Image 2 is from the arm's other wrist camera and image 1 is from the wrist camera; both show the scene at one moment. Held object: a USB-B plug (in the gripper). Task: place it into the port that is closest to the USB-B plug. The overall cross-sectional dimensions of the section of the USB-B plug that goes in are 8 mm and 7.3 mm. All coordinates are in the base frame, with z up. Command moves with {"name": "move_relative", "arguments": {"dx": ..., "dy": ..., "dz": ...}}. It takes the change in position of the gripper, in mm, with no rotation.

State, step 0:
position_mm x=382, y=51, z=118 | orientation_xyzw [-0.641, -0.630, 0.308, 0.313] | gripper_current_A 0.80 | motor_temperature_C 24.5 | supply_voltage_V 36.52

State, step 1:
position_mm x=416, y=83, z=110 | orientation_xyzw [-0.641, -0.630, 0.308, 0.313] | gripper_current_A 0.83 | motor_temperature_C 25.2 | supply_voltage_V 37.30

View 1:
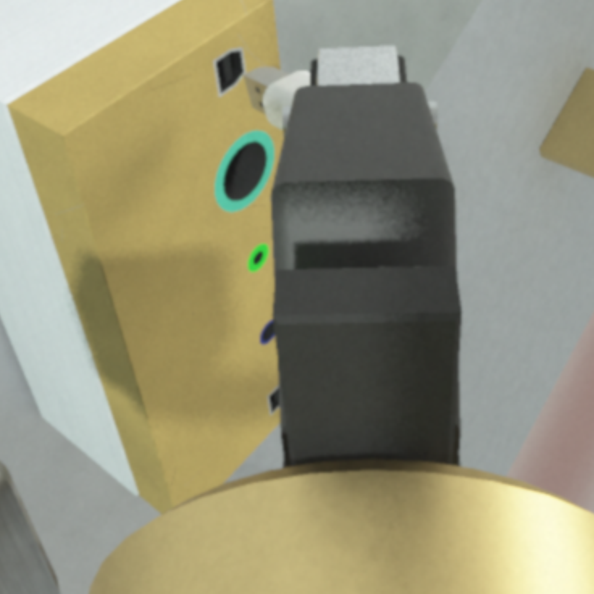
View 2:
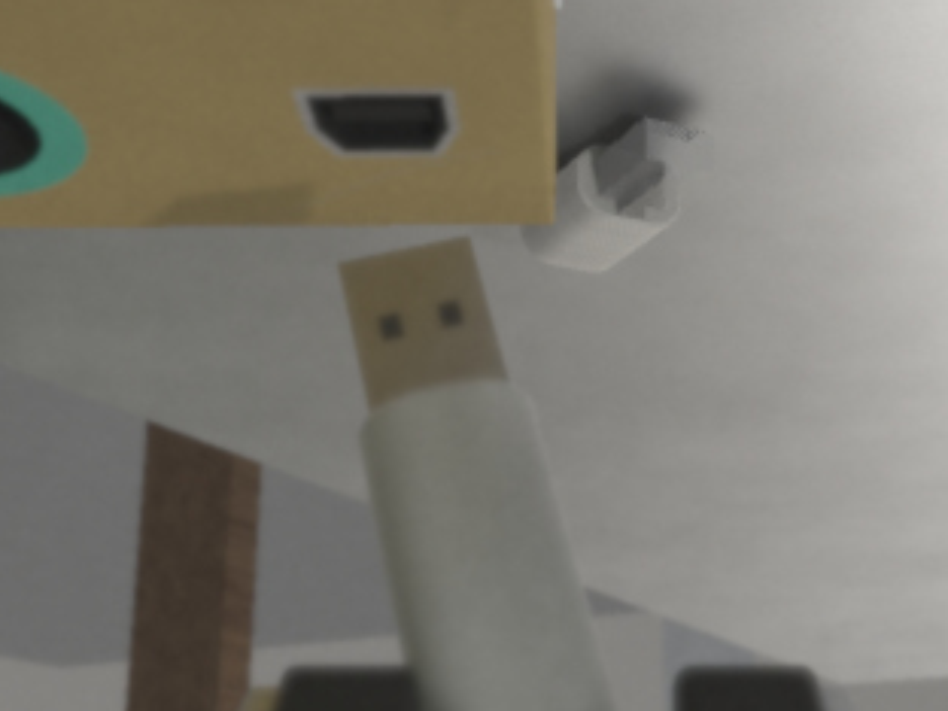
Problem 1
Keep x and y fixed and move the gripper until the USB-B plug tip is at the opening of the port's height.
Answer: {"name": "move_relative", "arguments": {"dx": 0, "dy": 0, "dz": -12}}
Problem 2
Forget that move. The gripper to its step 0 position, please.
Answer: {"name": "move_relative", "arguments": {"dx": -34, "dy": -32, "dz": 8}}
